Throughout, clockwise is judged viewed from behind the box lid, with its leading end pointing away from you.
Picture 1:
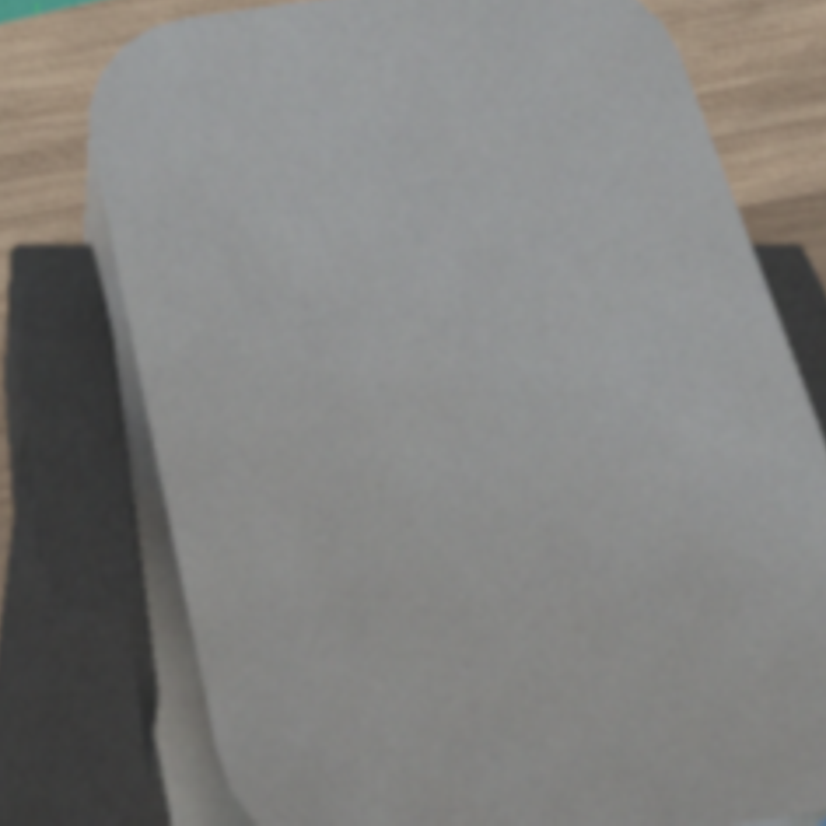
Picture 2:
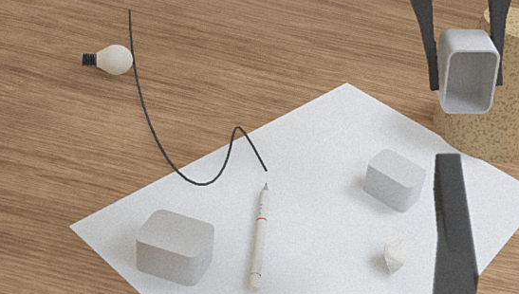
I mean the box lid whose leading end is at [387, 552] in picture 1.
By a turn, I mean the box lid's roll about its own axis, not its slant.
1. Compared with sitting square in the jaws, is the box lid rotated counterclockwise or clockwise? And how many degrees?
7.3° counterclockwise
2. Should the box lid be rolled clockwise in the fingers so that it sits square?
Yes
